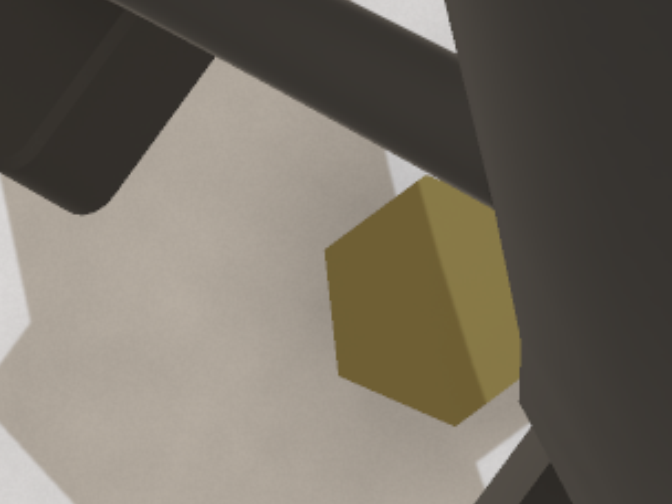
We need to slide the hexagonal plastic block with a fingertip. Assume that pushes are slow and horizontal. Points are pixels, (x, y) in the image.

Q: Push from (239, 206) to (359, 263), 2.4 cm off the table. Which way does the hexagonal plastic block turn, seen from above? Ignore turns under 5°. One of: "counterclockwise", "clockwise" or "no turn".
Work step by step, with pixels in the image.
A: In the image, it goes mostly right.
The center of mass is at (440, 301).
The push's line passes through the center of mass.
Pushing right, through the center of mass, slides it with almost no turn.
Answer: no turn
